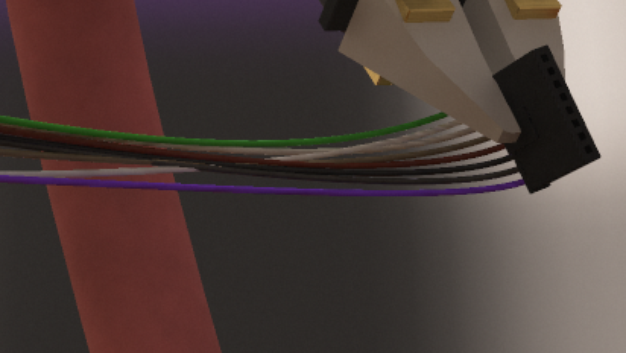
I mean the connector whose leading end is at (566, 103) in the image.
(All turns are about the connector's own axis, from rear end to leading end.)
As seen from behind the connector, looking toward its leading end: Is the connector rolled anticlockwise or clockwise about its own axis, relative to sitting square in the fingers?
Clockwise

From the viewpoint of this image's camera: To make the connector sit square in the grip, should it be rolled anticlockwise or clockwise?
Clockwise

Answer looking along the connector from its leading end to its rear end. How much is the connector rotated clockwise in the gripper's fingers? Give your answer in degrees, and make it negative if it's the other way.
-14
